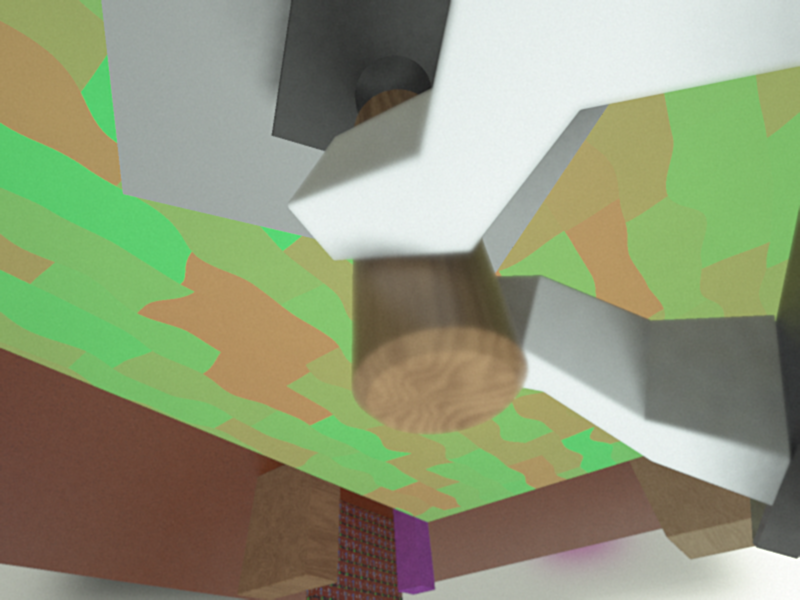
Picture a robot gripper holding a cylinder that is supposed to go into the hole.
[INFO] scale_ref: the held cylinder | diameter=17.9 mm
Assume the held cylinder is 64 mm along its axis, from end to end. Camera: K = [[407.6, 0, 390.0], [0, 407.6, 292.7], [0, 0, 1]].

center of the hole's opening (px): (393, 99)
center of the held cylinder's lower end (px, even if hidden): (396, 131)
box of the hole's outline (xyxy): [354, 55, 432, 137]
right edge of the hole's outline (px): (432, 90)
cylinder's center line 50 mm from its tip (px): (424, 296)
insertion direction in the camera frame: [-0.06, -0.69, 0.72]

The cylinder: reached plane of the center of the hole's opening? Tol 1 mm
no
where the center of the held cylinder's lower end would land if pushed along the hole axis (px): (390, 97)
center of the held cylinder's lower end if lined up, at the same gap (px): (400, 133)

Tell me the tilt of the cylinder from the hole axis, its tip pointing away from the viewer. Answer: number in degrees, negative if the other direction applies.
-0.4

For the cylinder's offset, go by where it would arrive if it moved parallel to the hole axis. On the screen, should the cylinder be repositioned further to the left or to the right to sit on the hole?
It should be repositioned further to the right.

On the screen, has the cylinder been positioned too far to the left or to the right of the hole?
It has been positioned too far to the left.

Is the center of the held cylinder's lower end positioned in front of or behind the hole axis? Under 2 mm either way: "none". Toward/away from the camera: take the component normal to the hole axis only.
none

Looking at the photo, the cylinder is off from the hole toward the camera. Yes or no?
Yes
